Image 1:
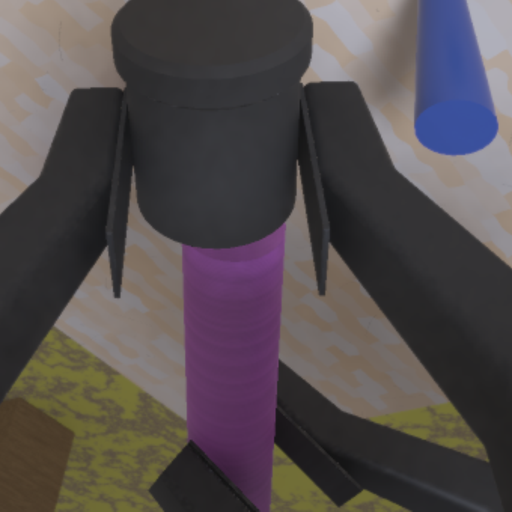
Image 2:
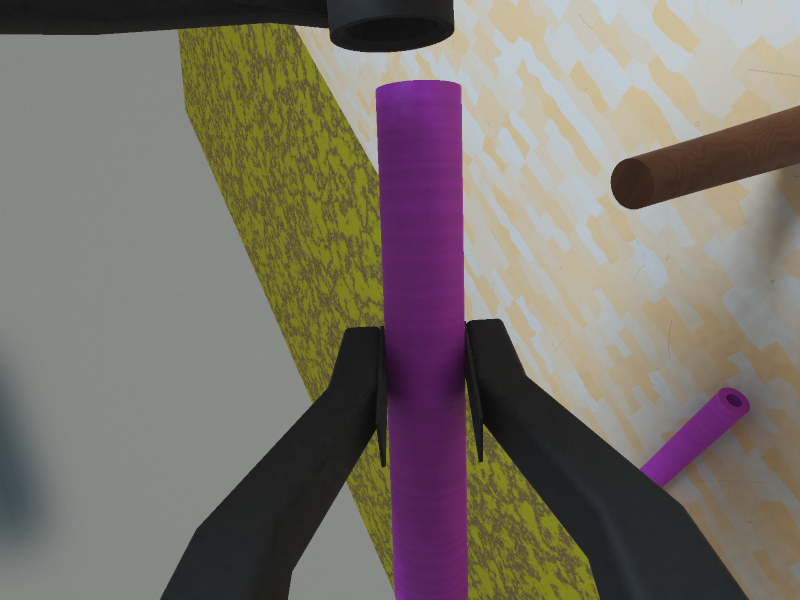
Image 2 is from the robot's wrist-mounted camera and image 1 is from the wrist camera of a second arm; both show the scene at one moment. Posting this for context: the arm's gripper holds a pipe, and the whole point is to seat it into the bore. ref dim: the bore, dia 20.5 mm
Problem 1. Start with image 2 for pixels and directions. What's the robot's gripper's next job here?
Tilt the pipe's back end 2° to the right, pivoting on its tip. Move the pipe 4.9 mm to the left. Then guide it straight in.
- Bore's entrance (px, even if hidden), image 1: [215, 190]
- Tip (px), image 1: [233, 224]
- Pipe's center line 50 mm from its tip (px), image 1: [231, 402]
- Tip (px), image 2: [418, 89]
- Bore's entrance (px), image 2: [392, 35]
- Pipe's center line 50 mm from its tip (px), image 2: [424, 310]
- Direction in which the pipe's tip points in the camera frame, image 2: [-0.03, -0.99, -0.16]
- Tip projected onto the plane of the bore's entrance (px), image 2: [414, 33]
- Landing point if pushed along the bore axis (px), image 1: [232, 175]
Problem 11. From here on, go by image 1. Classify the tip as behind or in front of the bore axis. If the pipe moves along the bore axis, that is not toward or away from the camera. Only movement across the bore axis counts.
Behind
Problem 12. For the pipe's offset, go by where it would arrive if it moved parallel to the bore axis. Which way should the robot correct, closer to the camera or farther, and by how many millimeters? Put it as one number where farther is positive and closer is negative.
-4.0 mm
